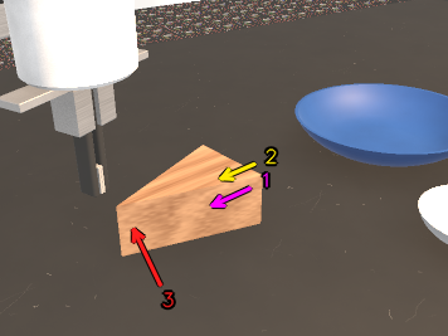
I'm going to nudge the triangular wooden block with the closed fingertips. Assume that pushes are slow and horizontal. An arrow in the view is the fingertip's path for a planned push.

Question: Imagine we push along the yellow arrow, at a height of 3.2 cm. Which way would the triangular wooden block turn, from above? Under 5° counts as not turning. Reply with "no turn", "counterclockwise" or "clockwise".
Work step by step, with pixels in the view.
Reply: The push goes from [254, 164] to [221, 178].
In the view, it goes mostly left.
The center of mass is at [196, 197]. Projected to the push's height, it's at [196, 186].
The push's line passes through the center of mass.
Pushing left, through the center of mass, slides it with almost no turn.
Answer: no turn
